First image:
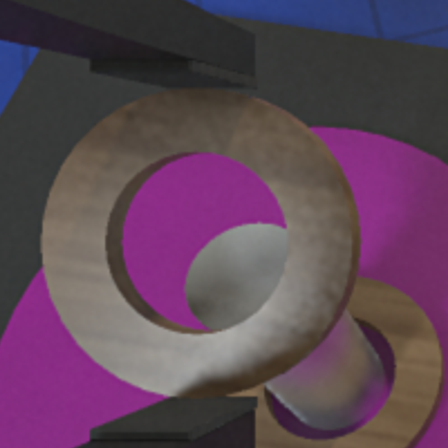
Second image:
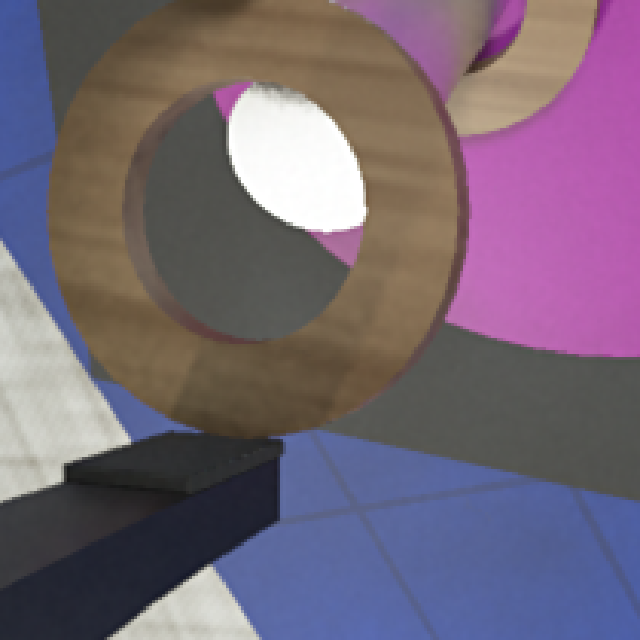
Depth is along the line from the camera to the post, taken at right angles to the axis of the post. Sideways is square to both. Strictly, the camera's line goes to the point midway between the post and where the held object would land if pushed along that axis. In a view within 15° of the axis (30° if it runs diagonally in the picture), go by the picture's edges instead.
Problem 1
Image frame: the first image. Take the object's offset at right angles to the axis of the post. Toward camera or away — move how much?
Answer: 0.7 mm away from the camera.
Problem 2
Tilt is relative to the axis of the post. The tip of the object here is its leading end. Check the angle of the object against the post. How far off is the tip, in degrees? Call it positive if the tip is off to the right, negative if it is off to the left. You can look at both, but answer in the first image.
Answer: +21°
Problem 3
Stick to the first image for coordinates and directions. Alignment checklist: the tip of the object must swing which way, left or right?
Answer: left
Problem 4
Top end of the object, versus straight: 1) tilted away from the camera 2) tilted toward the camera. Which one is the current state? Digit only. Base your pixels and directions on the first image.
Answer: 2
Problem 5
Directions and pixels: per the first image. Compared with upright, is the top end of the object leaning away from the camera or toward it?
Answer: toward
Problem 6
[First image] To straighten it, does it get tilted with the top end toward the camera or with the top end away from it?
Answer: Top away
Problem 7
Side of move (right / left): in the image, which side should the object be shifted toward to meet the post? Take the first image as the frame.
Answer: Right
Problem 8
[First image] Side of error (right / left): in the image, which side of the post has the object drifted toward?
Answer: Left
